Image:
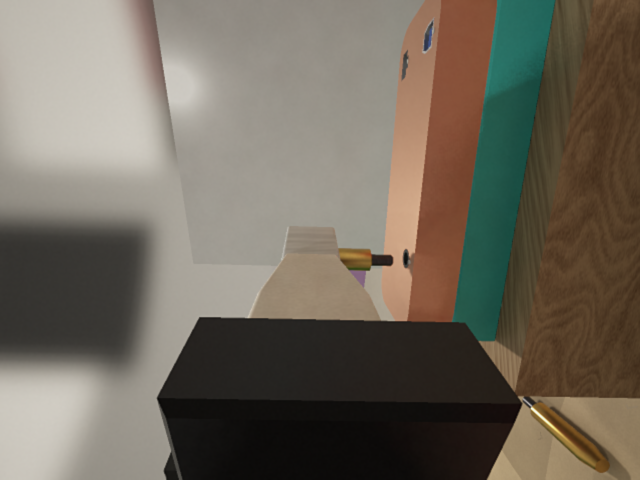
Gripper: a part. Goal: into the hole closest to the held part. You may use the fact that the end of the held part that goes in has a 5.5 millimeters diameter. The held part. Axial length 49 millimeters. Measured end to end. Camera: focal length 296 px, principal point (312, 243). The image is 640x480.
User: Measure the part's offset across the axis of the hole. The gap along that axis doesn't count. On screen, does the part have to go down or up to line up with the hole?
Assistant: Up
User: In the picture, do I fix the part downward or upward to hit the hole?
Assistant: Fix it upward in the picture.
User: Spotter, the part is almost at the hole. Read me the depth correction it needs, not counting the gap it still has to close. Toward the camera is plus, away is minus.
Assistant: +4.5 mm
